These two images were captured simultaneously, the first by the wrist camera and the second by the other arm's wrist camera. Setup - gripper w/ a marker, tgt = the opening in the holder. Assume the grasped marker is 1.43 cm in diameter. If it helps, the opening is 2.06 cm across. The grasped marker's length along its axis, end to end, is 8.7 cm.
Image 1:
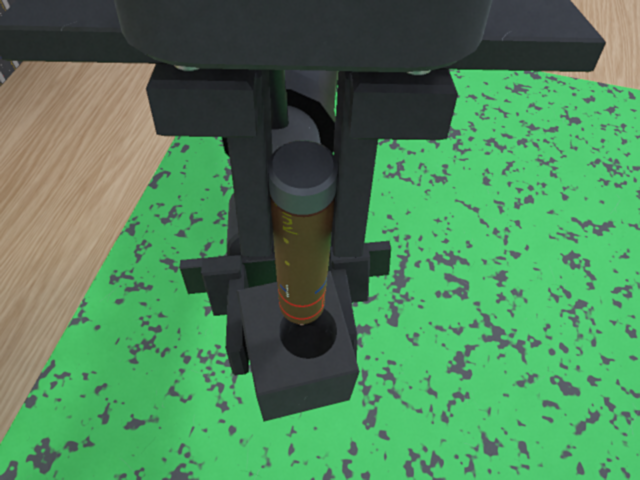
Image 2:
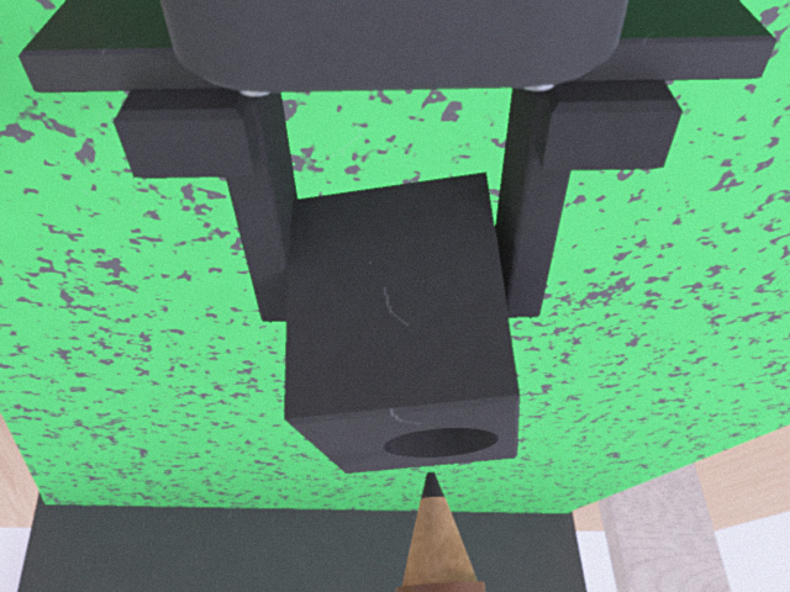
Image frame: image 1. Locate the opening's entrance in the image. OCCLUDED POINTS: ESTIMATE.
(308, 330)
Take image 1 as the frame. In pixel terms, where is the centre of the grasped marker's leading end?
(301, 323)
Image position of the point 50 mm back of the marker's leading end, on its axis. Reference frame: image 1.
(302, 253)
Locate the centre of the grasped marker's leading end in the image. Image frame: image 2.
(430, 472)
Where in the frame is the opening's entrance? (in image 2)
(440, 443)
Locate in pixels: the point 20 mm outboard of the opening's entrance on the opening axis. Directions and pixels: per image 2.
(451, 564)
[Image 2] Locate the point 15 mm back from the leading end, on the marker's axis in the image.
(438, 565)
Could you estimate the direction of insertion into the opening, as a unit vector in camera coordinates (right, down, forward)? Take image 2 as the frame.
[-0.06, -0.89, 0.46]
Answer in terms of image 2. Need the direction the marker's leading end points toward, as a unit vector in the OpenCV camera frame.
[-0.06, -0.89, 0.46]
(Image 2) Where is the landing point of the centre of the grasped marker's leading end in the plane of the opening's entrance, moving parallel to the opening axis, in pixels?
(428, 443)
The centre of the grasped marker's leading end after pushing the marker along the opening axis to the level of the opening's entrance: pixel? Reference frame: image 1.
(301, 328)
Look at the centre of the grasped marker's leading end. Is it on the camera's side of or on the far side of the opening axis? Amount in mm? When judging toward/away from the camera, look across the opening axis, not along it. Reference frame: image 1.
Far side, 0.6 mm
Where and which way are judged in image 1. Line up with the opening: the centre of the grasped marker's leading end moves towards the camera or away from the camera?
Towards
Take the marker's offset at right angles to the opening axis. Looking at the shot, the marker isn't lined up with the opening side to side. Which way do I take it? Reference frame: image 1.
Right
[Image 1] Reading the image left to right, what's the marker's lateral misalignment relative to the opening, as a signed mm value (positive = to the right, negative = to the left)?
-2.3 mm
